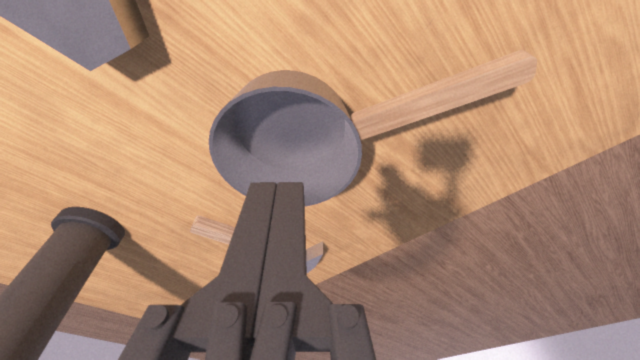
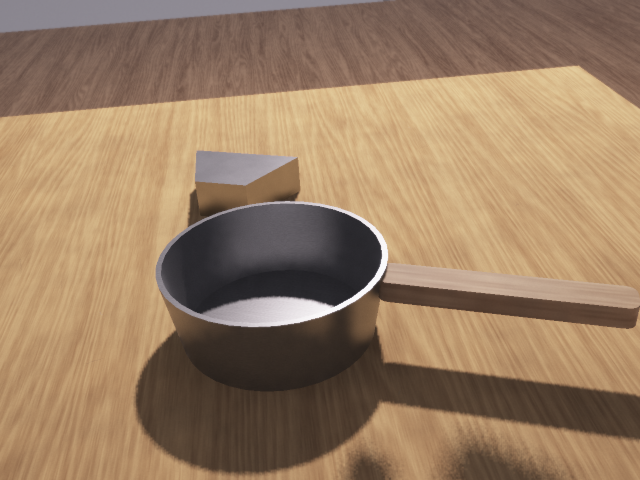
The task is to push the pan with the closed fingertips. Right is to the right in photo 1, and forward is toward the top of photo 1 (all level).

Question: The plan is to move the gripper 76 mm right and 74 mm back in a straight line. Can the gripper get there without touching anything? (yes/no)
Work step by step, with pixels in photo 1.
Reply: Path of the gripper's tip: [278, 193] to [435, 287]
Height above the table: 195 mm to 195 mm
Nothing is in the way.
Answer: yes
